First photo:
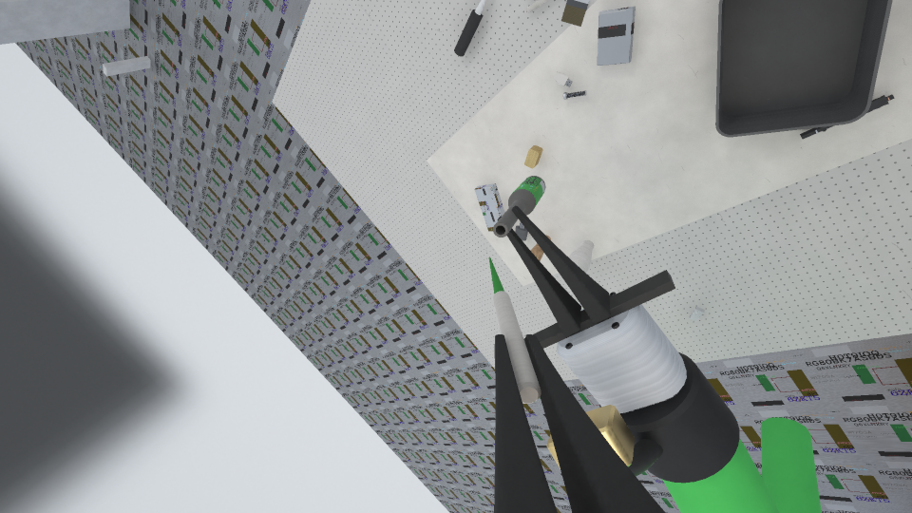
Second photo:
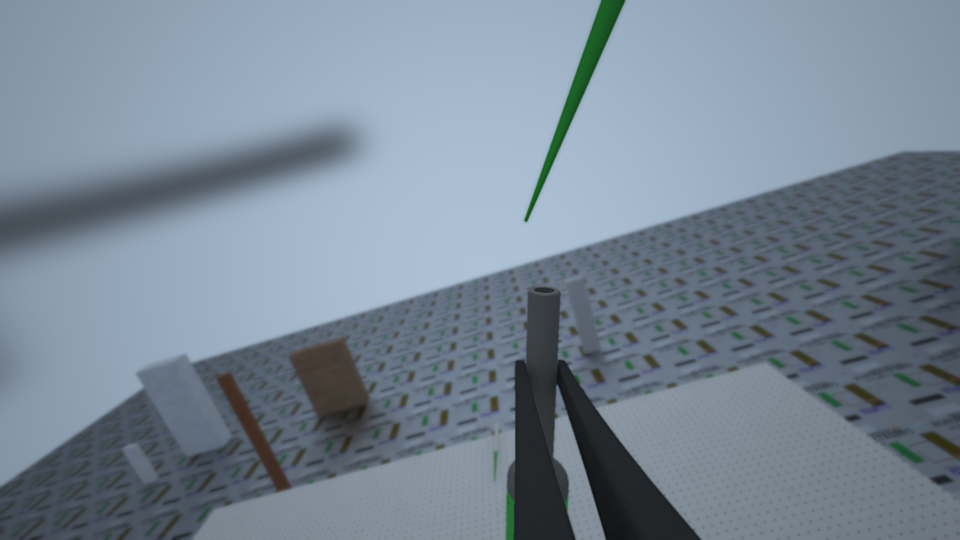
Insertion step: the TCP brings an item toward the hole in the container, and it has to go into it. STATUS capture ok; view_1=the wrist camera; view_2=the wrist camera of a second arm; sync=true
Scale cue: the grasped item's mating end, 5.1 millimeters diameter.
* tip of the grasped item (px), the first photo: (489, 258)
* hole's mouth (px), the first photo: (500, 230)
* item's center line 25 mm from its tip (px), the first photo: (494, 273)
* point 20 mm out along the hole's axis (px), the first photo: (491, 241)
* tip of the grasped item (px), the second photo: (525, 221)
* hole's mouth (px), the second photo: (544, 290)
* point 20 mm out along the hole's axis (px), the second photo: (546, 220)
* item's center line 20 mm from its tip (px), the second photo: (555, 145)
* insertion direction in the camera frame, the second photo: [0.00, 0.97, 0.22]
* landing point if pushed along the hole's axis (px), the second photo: (523, 297)
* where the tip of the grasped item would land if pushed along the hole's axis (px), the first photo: (498, 245)

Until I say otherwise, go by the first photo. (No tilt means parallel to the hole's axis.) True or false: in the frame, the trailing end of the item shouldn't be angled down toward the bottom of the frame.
False

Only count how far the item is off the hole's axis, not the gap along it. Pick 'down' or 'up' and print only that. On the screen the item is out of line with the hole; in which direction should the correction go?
up

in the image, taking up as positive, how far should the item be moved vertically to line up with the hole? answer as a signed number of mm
+9.7 mm
